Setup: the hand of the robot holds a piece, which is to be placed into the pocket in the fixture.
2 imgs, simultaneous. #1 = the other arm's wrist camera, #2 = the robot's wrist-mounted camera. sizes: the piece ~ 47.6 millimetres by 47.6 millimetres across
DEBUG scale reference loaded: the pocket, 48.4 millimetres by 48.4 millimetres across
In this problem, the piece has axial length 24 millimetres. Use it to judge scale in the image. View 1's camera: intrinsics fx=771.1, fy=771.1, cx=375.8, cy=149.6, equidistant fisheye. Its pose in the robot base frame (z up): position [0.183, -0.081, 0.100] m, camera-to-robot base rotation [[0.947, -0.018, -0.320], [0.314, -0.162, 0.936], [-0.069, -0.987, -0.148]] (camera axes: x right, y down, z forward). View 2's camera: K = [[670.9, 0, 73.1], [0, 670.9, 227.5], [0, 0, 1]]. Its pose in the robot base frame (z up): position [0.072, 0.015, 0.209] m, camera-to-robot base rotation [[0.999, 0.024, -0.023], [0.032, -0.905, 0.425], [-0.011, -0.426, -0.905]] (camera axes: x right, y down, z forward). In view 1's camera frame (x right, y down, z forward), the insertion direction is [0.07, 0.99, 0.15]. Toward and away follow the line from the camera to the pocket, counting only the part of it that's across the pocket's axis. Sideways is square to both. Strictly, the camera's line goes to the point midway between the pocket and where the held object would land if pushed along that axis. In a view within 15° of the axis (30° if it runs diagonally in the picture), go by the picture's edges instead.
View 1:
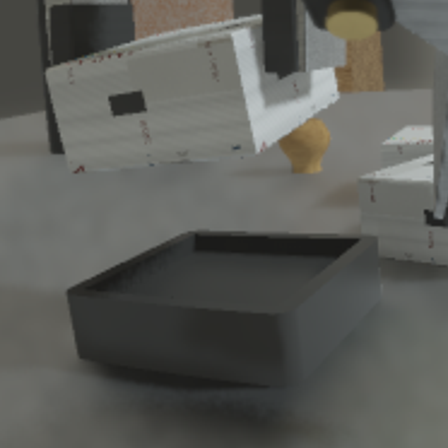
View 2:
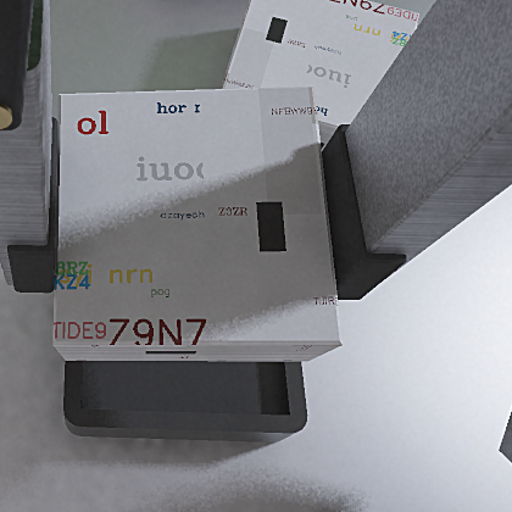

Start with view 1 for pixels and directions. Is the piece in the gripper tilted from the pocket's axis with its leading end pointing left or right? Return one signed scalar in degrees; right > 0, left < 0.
7
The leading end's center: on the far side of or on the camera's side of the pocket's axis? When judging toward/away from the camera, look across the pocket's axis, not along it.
Far side
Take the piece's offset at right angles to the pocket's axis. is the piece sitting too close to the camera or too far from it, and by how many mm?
too far from the camera, 6.0 mm
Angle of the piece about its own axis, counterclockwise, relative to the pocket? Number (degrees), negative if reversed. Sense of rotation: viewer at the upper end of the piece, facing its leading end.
1
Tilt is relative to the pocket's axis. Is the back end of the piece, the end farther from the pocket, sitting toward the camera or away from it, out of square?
Toward the camera
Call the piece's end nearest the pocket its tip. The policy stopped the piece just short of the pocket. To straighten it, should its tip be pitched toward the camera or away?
Its tip should be pitched toward the camera.
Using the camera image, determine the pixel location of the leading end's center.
(210,135)
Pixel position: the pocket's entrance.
(228,264)
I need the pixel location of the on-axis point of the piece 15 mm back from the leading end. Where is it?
(196,72)
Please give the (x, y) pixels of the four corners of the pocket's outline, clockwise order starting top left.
(82,289), (194,234), (361,239), (277,306)
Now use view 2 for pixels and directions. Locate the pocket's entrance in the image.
(181,312)
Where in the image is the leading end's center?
(180,246)
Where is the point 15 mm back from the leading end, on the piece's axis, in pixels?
(185,224)
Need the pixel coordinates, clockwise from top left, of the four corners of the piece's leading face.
(72,148), (283,143), (303,358), (69,357)
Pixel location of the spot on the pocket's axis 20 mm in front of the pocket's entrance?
(193,283)
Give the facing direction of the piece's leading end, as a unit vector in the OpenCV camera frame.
[0.08, 0.31, 0.95]
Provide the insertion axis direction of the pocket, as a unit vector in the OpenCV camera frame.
[0.01, 0.43, 0.90]
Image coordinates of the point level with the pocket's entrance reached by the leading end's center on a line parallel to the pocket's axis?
(164,293)
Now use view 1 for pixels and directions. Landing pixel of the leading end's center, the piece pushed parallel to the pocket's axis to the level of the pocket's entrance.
(223,257)
